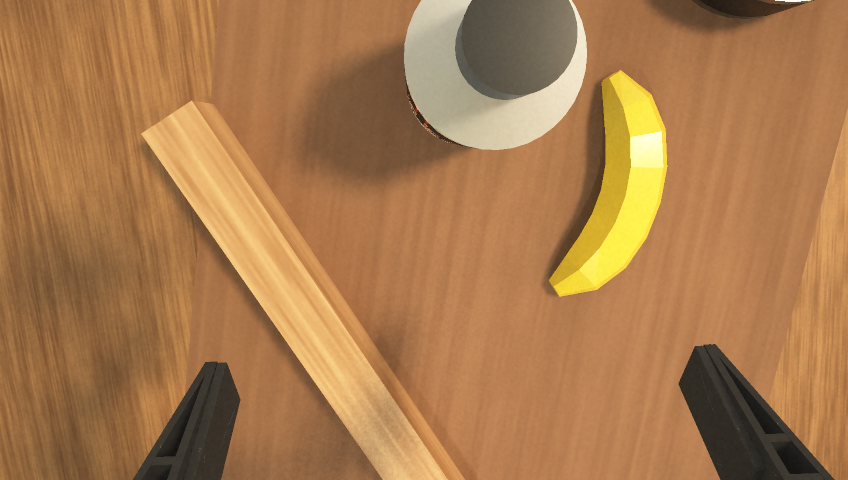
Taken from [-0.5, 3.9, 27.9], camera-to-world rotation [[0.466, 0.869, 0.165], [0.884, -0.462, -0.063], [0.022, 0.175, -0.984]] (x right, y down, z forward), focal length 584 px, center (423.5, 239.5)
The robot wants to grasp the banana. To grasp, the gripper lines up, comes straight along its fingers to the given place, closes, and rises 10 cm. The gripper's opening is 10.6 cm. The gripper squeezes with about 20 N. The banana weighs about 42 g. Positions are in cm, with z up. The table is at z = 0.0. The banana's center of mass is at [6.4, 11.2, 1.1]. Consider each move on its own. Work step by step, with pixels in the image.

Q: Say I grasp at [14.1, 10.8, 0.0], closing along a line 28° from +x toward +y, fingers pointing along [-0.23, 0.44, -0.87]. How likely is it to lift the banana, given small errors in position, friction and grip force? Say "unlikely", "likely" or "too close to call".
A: Open fingertips: [583, 273] and [746, 386]
Their height above the table: 0.0 cm
Way in: a finger hits the banana at [590, 286].
Answer: unlikely

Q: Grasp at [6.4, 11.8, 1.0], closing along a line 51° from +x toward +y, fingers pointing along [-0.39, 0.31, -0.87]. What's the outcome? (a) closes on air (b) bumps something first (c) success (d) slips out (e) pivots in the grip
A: Open fingertips: [520, 167] and [740, 209]
Their height above the table: 1.0 cm
Way in: clear.
The fingers overlap it by 2.1 cm from their tips.
Width at the pads: 2.8 cm
Once gripped, the pads press on it head-on.
Weight: about 42 g
Center of mass: [620, 194]
The pads can hold that.
Answer: c

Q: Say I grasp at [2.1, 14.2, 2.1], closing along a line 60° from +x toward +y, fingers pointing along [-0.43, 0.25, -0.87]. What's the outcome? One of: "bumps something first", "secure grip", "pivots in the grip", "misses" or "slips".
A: Open fingertips: [526, 73] and [769, 83]
Their height above the table: 2.1 cm
Way in: a finger hits the bottle at [539, 128].
Answer: bumps something first
